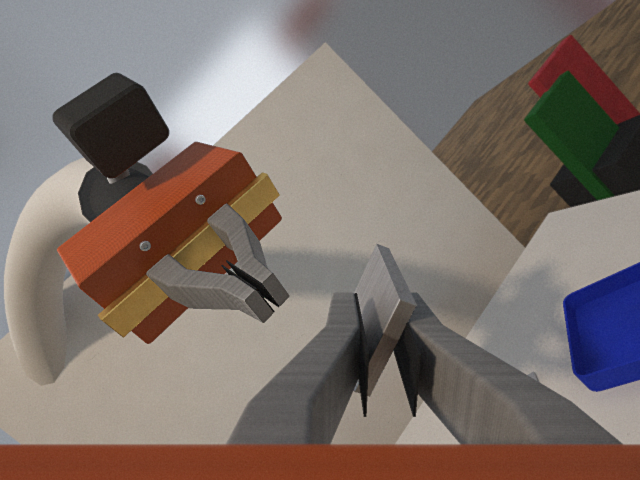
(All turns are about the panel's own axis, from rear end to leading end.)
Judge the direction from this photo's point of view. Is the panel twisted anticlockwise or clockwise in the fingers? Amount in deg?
21 degrees clockwise
